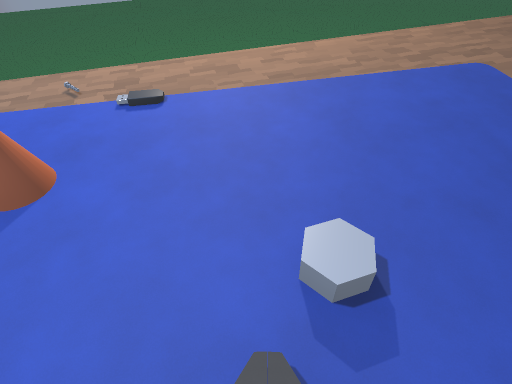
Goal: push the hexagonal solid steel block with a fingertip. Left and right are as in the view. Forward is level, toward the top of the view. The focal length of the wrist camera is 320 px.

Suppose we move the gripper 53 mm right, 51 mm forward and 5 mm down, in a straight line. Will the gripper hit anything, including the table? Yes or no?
Yes

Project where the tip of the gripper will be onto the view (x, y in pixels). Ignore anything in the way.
[356, 263]

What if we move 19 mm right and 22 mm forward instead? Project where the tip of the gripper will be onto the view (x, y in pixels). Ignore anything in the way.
[304, 308]

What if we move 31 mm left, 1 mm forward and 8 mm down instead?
[204, 359]

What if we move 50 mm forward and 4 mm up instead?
[265, 258]
